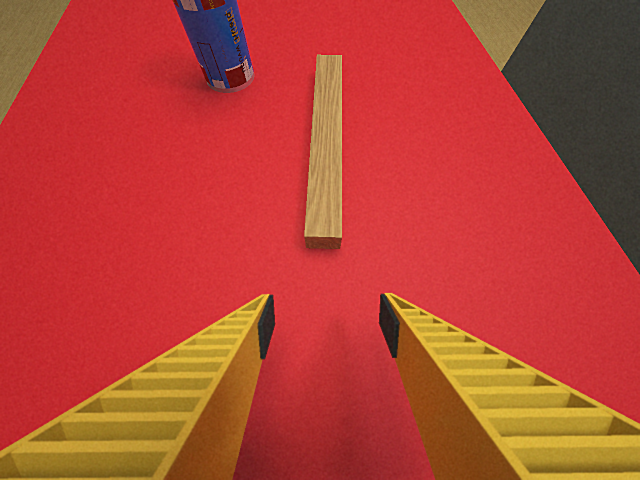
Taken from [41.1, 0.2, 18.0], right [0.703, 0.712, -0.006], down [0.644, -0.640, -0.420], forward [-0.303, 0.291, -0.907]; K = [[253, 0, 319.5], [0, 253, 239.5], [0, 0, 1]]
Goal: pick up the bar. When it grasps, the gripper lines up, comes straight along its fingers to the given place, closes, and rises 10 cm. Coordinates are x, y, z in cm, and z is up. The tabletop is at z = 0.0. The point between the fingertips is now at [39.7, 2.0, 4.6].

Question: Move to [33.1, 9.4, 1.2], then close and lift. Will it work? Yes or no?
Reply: Yes
